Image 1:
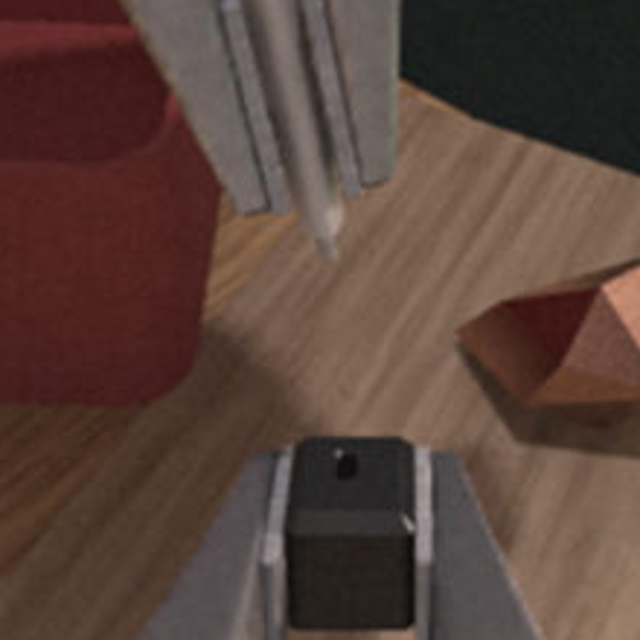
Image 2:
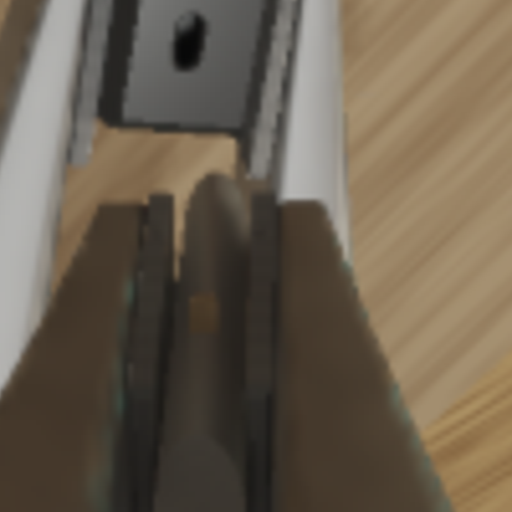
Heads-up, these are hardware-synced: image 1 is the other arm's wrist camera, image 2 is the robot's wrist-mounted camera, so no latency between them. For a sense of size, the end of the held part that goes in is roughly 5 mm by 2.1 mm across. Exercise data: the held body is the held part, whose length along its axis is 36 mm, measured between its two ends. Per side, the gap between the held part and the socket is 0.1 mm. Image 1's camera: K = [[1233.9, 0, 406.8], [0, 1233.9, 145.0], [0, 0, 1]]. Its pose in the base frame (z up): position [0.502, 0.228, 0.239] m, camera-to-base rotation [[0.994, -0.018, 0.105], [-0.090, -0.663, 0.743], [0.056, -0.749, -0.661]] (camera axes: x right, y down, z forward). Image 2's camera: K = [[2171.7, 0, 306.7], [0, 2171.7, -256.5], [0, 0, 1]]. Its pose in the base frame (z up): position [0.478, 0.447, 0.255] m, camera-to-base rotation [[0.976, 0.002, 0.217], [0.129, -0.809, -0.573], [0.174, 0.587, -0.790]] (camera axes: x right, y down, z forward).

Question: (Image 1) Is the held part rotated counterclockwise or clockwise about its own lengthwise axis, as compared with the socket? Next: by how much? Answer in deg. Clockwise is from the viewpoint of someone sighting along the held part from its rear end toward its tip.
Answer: Counterclockwise, 11°
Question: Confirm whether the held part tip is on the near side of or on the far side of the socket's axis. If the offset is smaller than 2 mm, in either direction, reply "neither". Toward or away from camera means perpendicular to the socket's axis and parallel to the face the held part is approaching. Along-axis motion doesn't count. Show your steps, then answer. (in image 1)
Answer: Image 1: tip at (328, 249), socket at (346, 464)
Image 2: tip at (218, 201), socket at (188, 42)
Let g be the gap along the axis, d the offset away from image 1's camera, and s the offset to the right in image 1
s ≈ -1.5 mm
In image 1 it looks 22.8 mm out along the axis: 0.79 g + 0.61 d = 22.8
In image 2 it looks 12.4 mm out along the axis: 0.45 g - 0.84 d + 0.31 s = 12.4
Solving: g = 28.8 mm, d = 0.1 mm
=> neither
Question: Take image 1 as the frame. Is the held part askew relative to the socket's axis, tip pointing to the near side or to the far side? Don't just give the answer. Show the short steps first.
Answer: If it were straight, the held part would be seen about 62° from end-on
It's seen about 58° from end-on
Its rear end leans 62 - 58 = 4° to the near side, so its tip points to the far side
=> Far side
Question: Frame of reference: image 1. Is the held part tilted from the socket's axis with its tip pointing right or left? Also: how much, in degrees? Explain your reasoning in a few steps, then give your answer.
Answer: Tip at (328, 249)
20 mm back along its center line: (289, 85)
If it were straight, that would be at (323, 76)
The difference has a component of 33.2 px left
At about 9.83 px/mm, that's 33.2 / 9.83 = 3.4 mm
Its rear end leans asin(3.4 / 20) = 10° that way, so its tip points right
=> Right, 10°
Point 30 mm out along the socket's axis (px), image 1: (341, 239)
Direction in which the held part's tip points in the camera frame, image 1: [0.16, 0.87, 0.46]
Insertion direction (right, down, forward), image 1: [0.00, 0.92, 0.40]
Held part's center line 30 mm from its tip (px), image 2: (203, 459)
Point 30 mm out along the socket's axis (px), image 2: (239, 211)
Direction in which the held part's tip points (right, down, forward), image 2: [-0.01, -0.36, 0.93]
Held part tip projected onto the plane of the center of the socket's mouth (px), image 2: (172, 41)
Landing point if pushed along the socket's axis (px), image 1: (334, 464)
